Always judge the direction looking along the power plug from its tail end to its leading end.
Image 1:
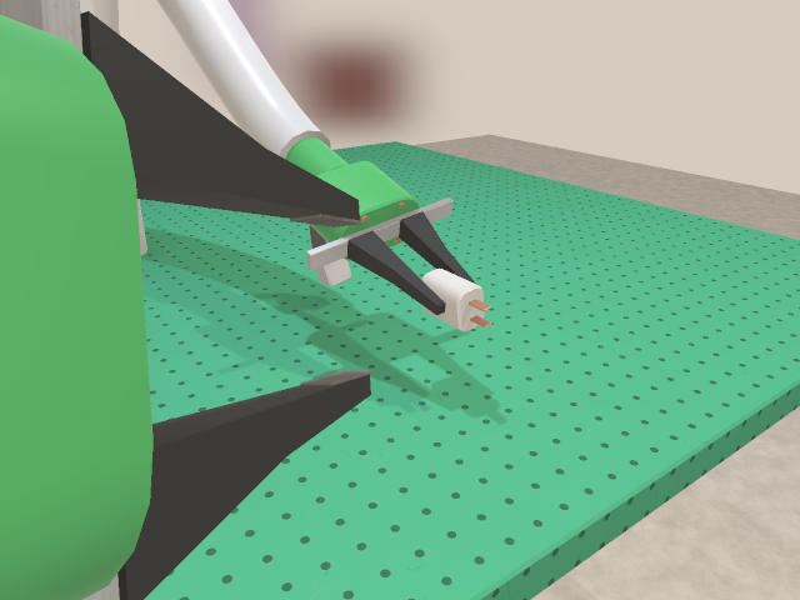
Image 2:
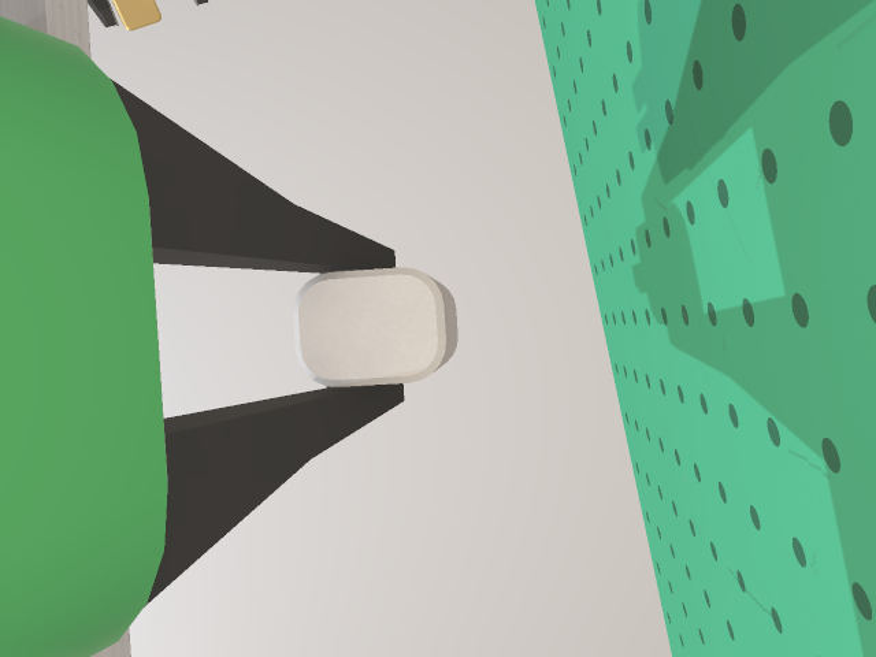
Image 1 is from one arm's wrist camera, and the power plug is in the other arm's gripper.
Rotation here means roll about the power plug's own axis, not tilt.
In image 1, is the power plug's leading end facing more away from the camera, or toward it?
Toward
